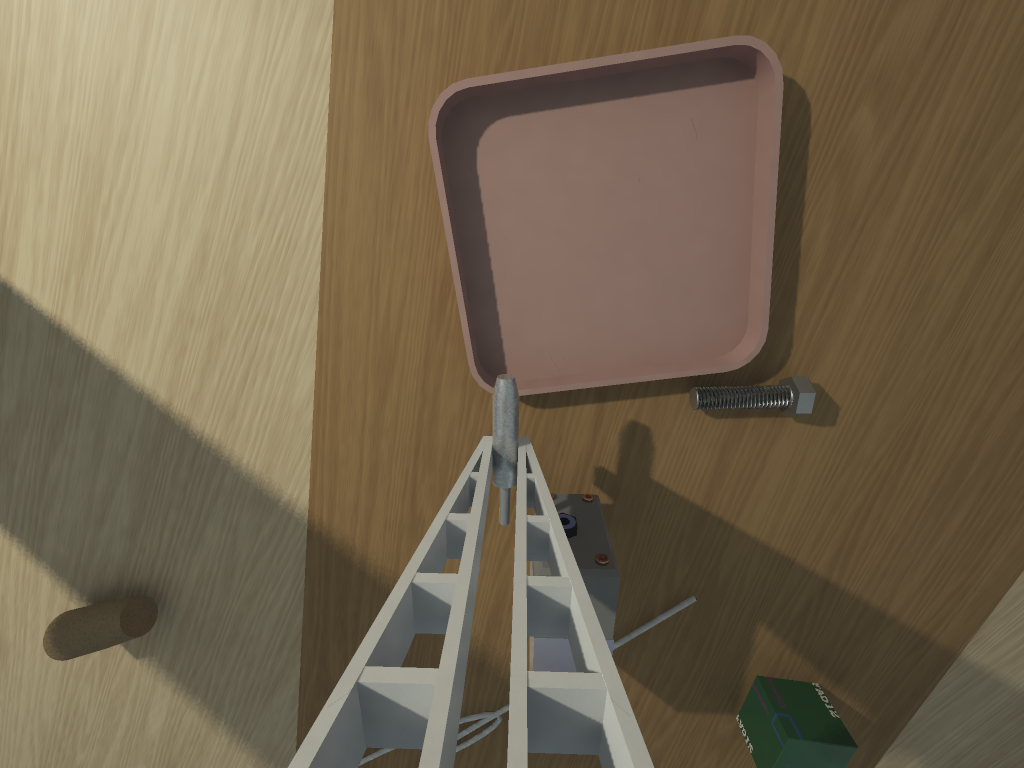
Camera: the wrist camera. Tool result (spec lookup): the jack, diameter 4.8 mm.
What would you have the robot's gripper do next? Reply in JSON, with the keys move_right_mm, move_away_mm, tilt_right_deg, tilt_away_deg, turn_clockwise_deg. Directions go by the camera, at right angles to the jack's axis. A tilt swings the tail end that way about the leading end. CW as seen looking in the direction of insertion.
{"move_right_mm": 22.2, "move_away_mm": 3.3, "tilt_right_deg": 0, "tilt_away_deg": 0, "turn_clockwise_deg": 0}
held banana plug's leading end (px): (504, 523)
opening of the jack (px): (563, 521)
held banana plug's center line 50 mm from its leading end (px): (505, 398)
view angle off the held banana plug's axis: 53°
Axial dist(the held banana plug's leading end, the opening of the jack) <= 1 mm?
yes
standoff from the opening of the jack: 0.1 mm
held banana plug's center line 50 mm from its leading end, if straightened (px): (505, 398)
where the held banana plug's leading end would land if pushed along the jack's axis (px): (504, 523)
